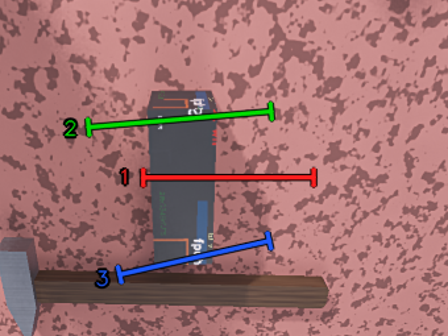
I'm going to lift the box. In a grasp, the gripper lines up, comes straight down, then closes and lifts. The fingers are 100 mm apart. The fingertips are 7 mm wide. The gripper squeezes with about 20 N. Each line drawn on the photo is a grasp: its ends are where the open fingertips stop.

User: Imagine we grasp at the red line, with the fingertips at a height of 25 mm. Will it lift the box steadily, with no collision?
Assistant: Yes
